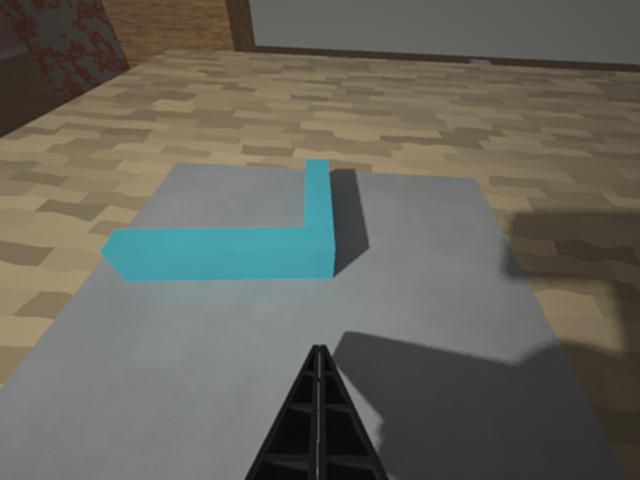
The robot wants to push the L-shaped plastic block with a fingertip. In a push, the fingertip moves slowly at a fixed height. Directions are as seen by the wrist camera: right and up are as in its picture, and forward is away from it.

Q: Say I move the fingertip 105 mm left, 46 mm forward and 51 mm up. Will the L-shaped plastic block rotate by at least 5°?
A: Yes.
